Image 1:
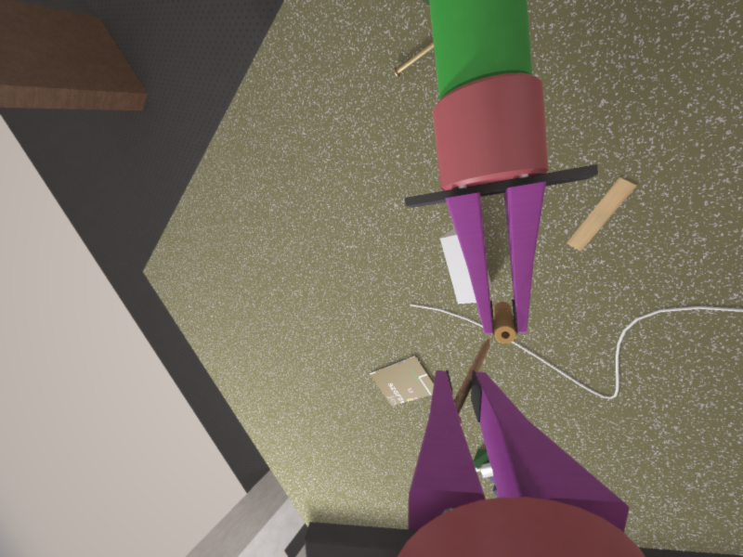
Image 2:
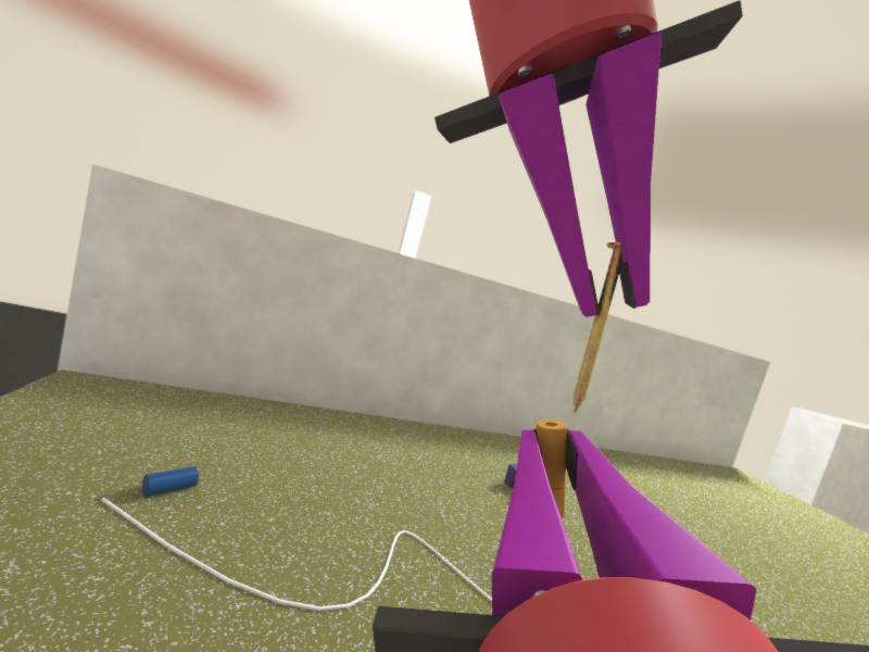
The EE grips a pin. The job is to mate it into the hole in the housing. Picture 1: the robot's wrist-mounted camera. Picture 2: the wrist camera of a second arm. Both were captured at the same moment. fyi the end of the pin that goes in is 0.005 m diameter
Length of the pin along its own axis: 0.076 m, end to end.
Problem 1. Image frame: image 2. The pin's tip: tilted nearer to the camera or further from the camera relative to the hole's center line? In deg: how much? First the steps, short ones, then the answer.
If it were straight, the pin would be seen about 73° from end-on
It's seen about 79° from end-on
Its rear end leans 79 - 73 = 6° further from the camera, so its tip points nearer to the camera
Answer: nearer, 6 deg
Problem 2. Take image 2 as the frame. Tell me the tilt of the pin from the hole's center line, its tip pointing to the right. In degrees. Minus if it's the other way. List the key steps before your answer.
Tip at x=574, y=412
50 mm back along its center line: x=604, y=304
If it were straight, that would be at x=576, y=301
The difference has a component of 28.3 px to the right
At about 2.44 px/mm, that's 28.3 / 2.44 = 11.6 mm
Its rear end leans asin(11.6 / 50) = 13° that way, so its tip points to the left
Answer: -13
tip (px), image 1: x=489, y=338
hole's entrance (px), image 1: x=505, y=335
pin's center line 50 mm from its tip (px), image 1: x=466, y=386
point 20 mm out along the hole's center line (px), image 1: x=507, y=350
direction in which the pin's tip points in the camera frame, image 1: [0.51, -0.38, 0.77]
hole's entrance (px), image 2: x=551, y=424
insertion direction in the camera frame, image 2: [0.02, 0.99, 0.10]
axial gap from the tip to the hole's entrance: 6.1 mm
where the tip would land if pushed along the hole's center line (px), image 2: x=574, y=425
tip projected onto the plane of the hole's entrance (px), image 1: x=489, y=334
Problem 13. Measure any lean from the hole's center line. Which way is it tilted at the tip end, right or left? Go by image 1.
right
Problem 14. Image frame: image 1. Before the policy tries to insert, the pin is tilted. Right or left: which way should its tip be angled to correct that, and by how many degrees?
Left, 14 degrees
